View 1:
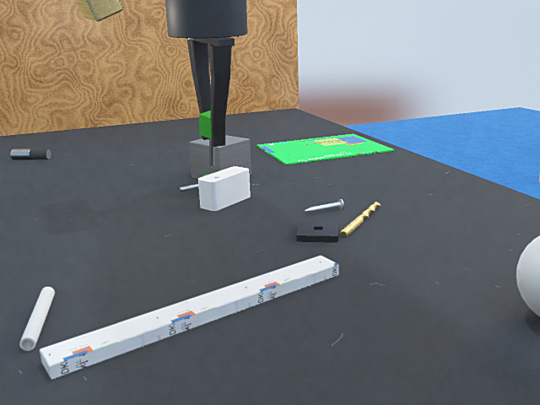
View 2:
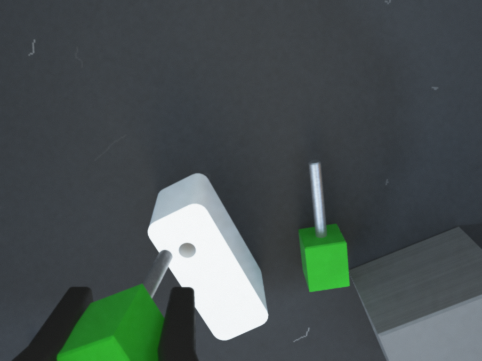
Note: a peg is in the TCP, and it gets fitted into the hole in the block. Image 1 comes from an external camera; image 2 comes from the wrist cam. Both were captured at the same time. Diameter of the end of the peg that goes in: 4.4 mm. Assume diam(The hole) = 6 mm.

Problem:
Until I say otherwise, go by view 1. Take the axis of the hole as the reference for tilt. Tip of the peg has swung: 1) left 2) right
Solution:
1
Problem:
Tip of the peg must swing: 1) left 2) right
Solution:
2
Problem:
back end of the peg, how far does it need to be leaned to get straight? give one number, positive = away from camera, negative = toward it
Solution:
+10°
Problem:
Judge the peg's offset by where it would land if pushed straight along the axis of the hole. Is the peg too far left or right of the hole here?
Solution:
left
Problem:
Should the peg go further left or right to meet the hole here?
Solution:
right
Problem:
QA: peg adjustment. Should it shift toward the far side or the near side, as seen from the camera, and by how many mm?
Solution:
Far side, 7.2 mm
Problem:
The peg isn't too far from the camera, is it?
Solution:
No, it isn't.
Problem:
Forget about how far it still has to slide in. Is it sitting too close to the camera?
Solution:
Yes
